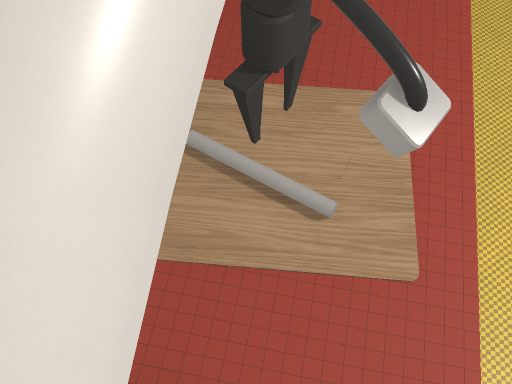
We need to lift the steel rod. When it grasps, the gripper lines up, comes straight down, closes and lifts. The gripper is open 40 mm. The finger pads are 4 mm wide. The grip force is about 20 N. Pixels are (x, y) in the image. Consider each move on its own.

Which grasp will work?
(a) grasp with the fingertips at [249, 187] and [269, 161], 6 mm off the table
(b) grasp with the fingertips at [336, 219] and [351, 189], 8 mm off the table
(a)
